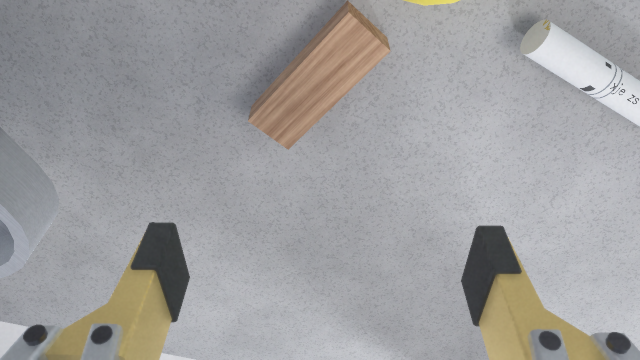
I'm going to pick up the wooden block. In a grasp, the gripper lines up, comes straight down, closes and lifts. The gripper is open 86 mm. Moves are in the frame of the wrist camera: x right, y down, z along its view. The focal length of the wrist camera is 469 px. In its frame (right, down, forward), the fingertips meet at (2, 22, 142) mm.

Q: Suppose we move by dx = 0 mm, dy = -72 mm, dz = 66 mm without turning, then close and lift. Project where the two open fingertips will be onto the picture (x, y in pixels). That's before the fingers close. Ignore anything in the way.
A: (226, 67) and (420, 68)

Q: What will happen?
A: It's held firmly, and lifts cleanly.
